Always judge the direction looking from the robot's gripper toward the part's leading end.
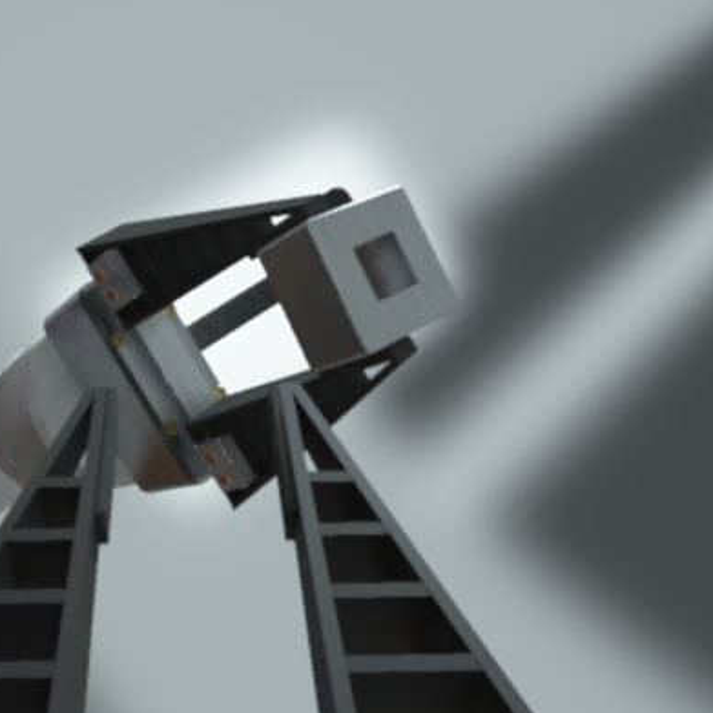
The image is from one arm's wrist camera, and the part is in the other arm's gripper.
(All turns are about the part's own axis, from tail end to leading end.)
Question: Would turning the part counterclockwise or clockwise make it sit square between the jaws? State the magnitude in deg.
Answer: 8 deg clockwise
